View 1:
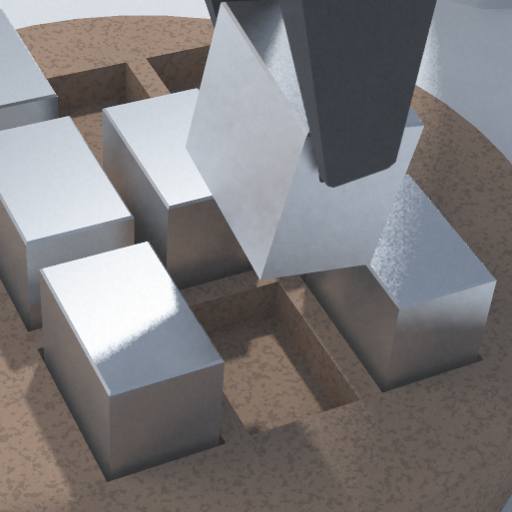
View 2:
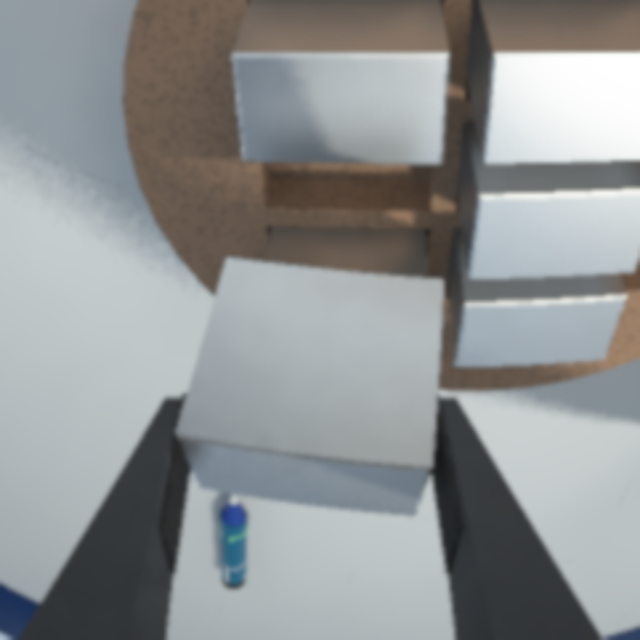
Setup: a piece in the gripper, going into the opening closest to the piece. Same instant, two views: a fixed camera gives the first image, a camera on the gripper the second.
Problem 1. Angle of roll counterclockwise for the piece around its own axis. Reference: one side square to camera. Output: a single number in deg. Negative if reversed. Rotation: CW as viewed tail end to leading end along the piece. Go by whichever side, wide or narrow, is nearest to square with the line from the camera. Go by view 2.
5
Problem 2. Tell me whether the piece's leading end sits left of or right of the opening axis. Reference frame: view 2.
left
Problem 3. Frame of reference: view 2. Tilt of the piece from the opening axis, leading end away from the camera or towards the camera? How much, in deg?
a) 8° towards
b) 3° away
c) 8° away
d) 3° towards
a
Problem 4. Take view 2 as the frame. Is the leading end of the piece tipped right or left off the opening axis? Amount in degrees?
4° right
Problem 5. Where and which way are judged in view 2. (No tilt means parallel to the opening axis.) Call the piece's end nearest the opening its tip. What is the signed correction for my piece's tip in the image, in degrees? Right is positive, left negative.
-4°
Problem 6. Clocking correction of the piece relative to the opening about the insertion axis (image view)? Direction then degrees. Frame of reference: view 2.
CCW 2 deg
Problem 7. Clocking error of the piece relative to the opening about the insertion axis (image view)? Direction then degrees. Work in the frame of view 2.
CW 2 deg
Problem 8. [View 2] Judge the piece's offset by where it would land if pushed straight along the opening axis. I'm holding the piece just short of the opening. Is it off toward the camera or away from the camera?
It's off toward the camera.
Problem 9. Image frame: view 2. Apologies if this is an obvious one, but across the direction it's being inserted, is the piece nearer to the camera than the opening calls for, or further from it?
nearer
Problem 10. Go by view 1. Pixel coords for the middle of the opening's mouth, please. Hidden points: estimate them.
(264, 354)
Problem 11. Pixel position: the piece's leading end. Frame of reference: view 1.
(275, 206)
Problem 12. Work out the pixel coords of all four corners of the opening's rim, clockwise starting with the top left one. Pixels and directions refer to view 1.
(173, 310), (277, 281), (359, 400), (250, 435)
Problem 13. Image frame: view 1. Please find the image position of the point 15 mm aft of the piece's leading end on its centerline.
(293, 149)
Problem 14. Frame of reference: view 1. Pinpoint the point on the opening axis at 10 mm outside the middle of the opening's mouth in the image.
(268, 323)
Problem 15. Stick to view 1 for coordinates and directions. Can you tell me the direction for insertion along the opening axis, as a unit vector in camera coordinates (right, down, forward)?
[-0.11, 0.68, 0.73]
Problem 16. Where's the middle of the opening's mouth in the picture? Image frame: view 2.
(347, 167)
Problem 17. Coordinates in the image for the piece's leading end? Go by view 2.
(334, 305)
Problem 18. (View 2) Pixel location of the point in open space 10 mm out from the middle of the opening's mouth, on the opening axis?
(345, 195)
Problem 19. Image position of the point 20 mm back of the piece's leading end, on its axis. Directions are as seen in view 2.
(318, 398)
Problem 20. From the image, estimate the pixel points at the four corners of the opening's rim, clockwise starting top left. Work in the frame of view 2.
(256, 119), (437, 121), (431, 210), (265, 208)
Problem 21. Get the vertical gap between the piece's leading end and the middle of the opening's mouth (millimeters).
44.3
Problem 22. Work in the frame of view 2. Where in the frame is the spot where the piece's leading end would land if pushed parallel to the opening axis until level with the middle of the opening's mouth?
(344, 163)
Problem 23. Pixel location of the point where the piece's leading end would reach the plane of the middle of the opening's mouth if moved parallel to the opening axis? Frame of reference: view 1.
(260, 358)
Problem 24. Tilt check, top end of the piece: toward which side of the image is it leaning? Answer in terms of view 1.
Right
